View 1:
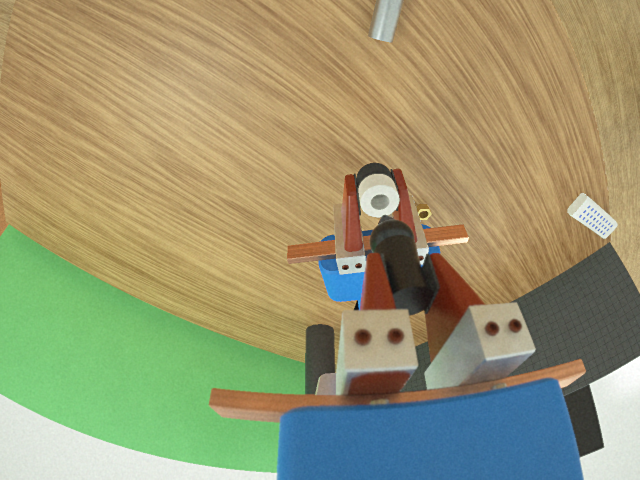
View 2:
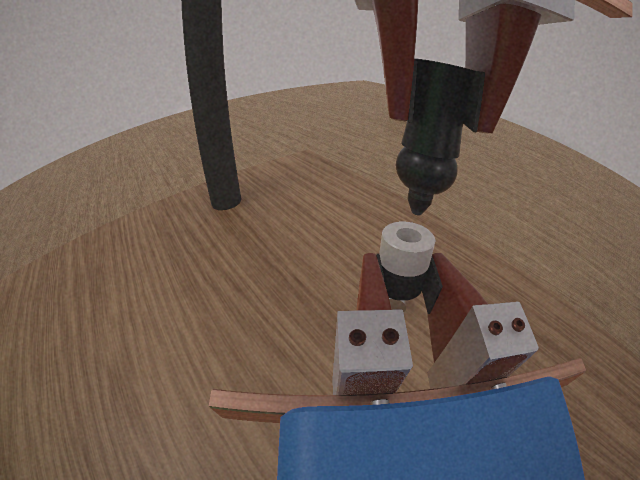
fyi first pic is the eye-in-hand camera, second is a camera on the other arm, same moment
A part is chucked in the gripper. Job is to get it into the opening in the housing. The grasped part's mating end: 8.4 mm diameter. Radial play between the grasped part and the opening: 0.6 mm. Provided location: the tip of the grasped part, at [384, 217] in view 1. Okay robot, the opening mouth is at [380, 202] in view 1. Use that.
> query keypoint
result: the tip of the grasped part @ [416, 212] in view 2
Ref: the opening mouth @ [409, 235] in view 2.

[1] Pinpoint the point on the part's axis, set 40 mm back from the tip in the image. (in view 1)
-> [404, 283]
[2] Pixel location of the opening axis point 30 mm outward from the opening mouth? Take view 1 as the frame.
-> [390, 243]
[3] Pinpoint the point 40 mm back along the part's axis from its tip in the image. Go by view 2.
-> [440, 93]
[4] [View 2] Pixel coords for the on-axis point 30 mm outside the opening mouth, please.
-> [422, 155]
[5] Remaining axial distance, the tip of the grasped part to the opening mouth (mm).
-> 10.3 mm
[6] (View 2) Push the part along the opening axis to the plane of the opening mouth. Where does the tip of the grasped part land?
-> [411, 237]
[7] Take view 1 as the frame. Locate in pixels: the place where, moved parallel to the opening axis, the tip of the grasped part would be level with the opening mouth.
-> [381, 205]
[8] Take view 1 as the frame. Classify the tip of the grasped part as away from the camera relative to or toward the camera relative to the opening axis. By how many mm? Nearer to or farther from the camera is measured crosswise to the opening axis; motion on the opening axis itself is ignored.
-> away, 1.9 mm
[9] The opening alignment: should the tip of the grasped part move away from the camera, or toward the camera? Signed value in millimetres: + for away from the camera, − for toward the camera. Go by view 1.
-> -1.9
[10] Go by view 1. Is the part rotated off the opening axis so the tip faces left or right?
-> left
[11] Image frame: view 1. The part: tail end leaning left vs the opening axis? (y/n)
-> no
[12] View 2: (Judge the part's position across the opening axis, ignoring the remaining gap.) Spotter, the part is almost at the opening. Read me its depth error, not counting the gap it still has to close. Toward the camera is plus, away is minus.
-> +1.5 mm
